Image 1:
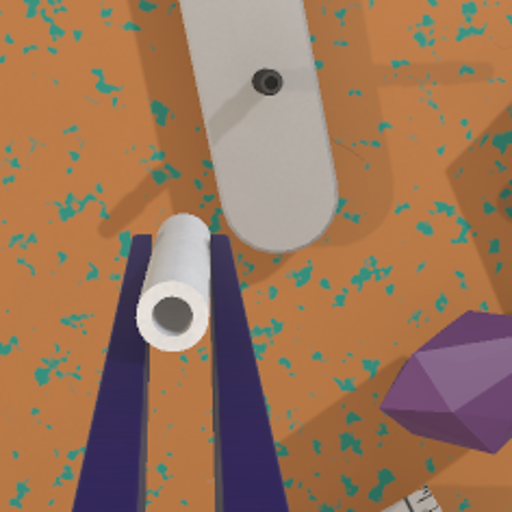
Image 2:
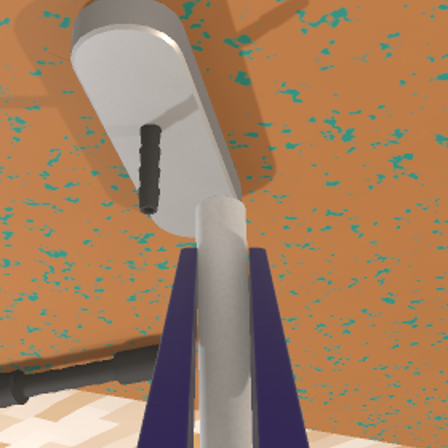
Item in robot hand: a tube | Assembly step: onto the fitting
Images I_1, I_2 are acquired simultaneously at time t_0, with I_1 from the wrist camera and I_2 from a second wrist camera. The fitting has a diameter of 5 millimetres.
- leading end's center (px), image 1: (183, 240)
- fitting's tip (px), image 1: (271, 83)
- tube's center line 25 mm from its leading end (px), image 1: (179, 270)
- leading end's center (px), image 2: (220, 208)
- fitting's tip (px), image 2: (148, 210)
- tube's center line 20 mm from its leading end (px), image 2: (223, 300)
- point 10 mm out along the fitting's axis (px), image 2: (147, 249)
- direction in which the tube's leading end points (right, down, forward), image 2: [-0.01, -0.87, 0.49]
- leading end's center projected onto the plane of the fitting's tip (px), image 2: (219, 139)
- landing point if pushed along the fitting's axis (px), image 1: (184, 227)
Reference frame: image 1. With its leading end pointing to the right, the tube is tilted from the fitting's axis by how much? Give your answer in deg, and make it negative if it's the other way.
1
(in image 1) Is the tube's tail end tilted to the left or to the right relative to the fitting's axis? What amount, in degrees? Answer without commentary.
1° left
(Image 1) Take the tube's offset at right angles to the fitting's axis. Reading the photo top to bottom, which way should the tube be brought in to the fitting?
Toward the top
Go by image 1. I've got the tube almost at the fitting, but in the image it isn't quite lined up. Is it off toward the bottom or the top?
bottom
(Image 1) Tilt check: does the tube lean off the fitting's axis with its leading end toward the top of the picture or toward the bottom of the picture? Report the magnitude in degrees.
2° up
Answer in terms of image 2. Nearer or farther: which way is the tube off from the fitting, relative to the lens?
Nearer
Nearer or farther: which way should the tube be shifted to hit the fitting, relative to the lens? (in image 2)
Farther
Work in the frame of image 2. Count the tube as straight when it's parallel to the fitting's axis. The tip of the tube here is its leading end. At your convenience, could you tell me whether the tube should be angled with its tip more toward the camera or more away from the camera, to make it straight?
Toward
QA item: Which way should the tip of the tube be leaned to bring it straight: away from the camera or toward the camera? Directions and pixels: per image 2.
The tip should be leaned 2° toward the camera.
